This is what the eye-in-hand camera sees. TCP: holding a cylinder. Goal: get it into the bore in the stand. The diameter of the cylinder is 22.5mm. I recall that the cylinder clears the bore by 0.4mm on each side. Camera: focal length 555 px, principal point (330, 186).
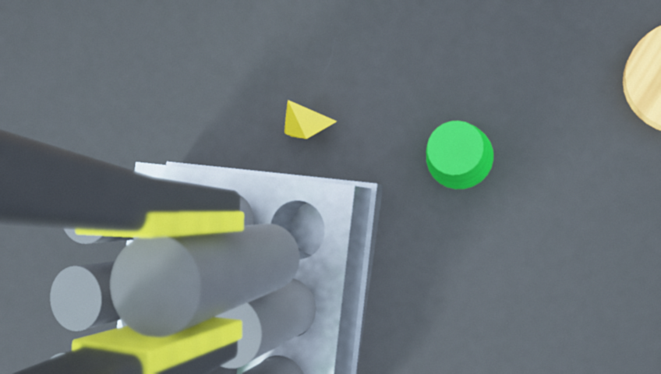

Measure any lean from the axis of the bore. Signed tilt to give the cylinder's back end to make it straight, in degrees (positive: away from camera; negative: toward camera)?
+4°
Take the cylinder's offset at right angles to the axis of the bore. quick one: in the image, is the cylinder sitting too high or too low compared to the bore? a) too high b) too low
b
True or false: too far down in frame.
True
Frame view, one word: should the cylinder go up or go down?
up
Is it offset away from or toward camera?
Toward
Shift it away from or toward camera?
Away
